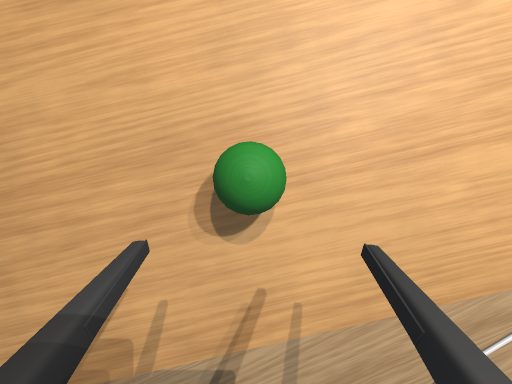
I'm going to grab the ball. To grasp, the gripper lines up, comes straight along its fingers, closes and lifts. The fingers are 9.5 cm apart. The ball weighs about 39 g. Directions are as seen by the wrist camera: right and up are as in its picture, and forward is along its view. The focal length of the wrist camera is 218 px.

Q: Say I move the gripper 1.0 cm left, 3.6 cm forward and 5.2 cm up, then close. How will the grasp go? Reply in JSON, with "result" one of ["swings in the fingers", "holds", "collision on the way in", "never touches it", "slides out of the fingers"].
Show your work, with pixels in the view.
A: Open fingertips: (161, 145) and (316, 148)
Their height above the table: 4.1 cm
Way in: clear.
The fingers overlap it by 0.7 cm from their tips.
They meet a corner or a slope.
That's too steep for friction to hold.
Answer: {"result": "slides out of the fingers"}

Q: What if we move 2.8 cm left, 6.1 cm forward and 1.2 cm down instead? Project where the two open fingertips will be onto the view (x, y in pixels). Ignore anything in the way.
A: (151, 240) and (282, 243)

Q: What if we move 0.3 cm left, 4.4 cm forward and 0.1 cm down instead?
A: (177, 230) and (323, 232)

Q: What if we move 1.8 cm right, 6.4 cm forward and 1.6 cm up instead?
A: (215, 202) and (344, 204)

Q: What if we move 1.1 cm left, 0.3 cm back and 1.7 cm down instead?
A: (119, 287) and (339, 291)
